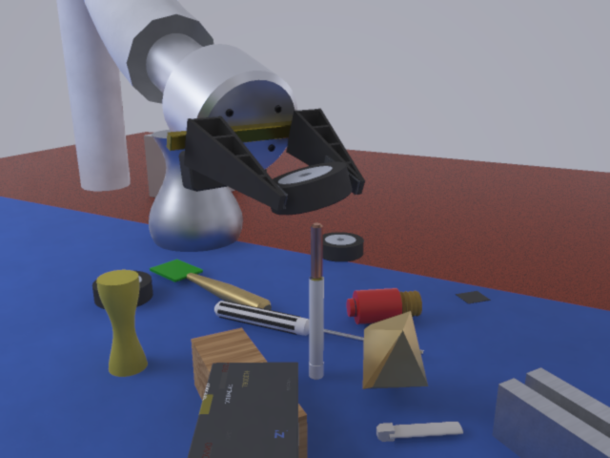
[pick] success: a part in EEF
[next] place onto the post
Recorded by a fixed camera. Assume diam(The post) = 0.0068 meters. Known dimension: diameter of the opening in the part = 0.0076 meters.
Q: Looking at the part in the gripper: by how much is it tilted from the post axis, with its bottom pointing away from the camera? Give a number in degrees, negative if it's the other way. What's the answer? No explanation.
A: -1
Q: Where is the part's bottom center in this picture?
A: (311, 200)
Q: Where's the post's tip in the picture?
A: (316, 224)
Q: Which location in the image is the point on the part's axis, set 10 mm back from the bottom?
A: (307, 183)
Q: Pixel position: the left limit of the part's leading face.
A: (271, 210)
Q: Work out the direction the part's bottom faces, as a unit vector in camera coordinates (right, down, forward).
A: [0.25, 0.92, 0.28]
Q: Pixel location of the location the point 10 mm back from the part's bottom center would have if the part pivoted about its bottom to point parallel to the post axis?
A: (311, 183)
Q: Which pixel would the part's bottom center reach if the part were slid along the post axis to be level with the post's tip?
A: (311, 226)
